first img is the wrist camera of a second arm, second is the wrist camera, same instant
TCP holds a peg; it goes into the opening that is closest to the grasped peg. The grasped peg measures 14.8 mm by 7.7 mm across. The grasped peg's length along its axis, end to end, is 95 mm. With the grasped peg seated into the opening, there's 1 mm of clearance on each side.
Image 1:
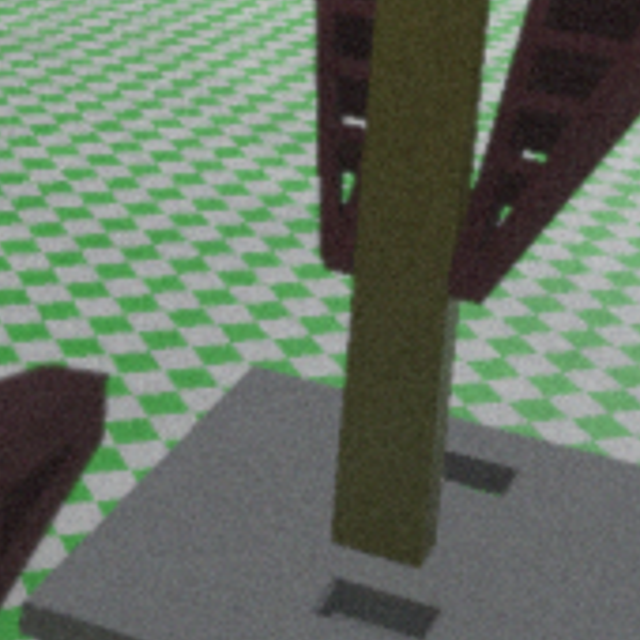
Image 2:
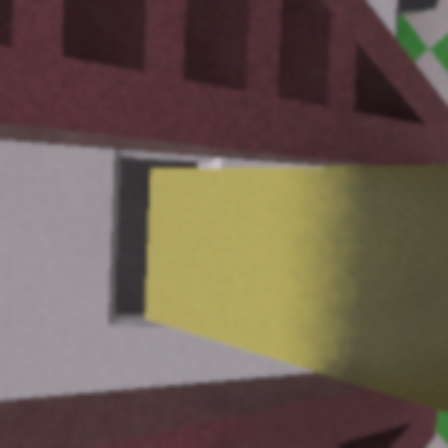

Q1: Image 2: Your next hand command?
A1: Shift the peg 1 mm right. Then guide it straight in.
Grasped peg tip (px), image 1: (382, 547)
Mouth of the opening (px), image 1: (376, 611)
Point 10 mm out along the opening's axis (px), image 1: (382, 554)
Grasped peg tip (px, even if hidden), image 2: (184, 245)
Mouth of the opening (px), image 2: (165, 238)
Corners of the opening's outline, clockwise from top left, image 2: (122, 156), (213, 161), (207, 319), (116, 317)
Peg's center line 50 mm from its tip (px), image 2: (372, 271)
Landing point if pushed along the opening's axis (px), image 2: (156, 241)
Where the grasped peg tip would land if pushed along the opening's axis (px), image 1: (376, 607)
